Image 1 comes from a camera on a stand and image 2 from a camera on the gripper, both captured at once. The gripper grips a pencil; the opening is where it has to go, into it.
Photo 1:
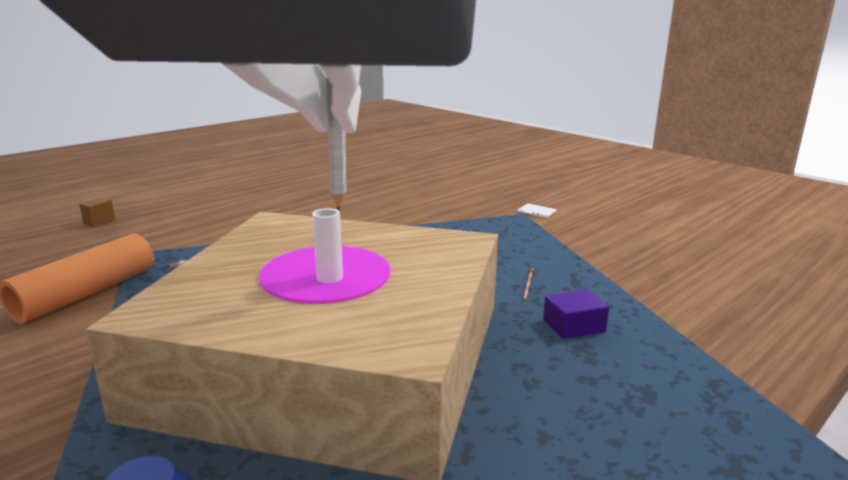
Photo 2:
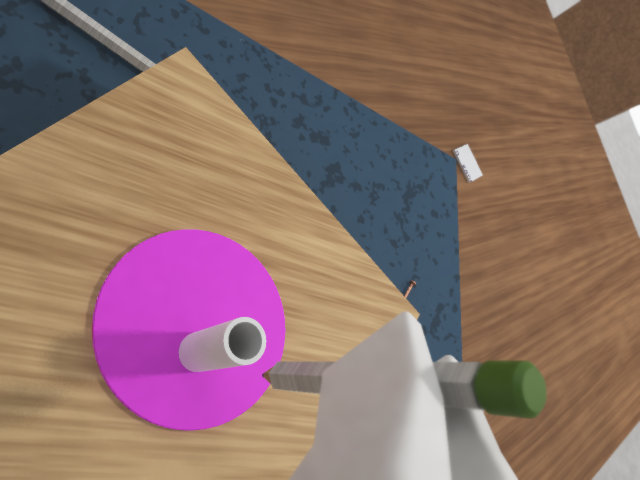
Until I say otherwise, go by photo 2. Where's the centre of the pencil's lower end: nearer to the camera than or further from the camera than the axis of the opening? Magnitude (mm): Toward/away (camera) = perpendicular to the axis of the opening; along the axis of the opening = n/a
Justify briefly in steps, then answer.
Photo 2: leading end at x=263, y=375, opening at x=245, y=340
Photo 1: leading end at x=338, y=210, opening at x=326, y=212
Let g be the gap along the axis, d the offset away from photo 2's camera, and s the offset downward in photo 2
s ≈ 10.9 mm
In photo 2 it looks 3.0 mm out along the axis: 0.46 g + 0.88 d - 0.07 s = 3.0
In photo 1 it looks 1.0 mm out along the axis: 0.94 g + 0.14 d - 0.3 s = 1.0
Solving: g = 4.2 mm, d = 2.1 mm
Final answer: 2.1 mm further

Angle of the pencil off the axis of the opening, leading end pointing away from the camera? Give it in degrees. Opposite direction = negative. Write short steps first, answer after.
Leading end at x=263, y=375
50 mm back along its center line: x=377, y=381
If it were straight, that would be at x=376, y=363
The difference has a component of 1.8 px nearer to the camera
At about 3.47 px/mm, that's 1.8 / 3.47 = 0.5 mm
Its tail end leans asin(0.5 / 50) = 1° that way, so its leading end points further from the camera
Final answer: 1

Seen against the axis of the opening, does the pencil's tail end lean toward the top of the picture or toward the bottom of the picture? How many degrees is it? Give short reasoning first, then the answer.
Leading end at x=263, y=375
50 mm back along its center line: x=377, y=381
If it were straight, that would be at x=376, y=363
The difference has a component of 18.0 px toward the bottom of the picture
At about 4.88 px/mm, that's 18.0 / 4.88 = 3.7 mm
Its tail end leans asin(3.7 / 50) = 4° that way, so its leading end points toward the top of the picture
Final answer: 4° down
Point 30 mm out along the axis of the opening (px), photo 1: x=322, y=158
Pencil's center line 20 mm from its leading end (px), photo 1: x=337, y=174
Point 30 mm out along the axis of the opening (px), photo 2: x=299, y=327
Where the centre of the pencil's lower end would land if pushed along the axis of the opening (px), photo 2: x=256, y=375
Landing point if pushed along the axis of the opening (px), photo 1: x=338, y=217

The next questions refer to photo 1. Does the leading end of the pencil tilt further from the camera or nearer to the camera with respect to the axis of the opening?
Further

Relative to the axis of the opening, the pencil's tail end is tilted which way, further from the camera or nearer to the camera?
Nearer
